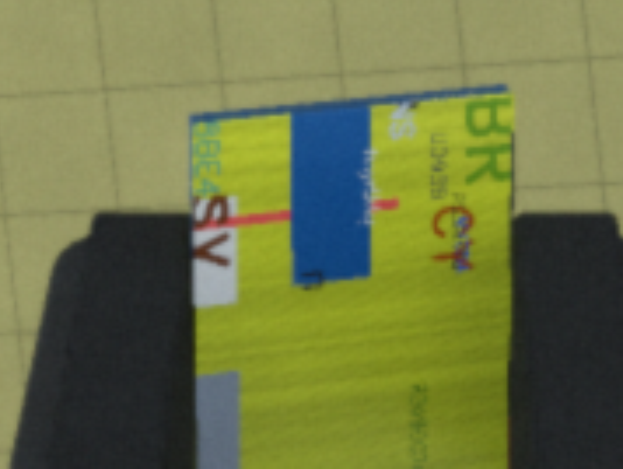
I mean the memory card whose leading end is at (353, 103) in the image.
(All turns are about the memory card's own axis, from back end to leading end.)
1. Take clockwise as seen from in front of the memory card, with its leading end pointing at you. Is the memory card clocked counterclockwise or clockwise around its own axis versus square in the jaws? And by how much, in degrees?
14 deg counterclockwise
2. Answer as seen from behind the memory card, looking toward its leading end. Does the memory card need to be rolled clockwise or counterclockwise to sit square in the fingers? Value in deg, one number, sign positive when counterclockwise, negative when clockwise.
14
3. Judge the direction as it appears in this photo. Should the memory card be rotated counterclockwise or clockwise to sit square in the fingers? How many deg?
14 deg clockwise
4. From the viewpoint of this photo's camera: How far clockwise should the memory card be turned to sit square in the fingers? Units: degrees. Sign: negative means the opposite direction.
14
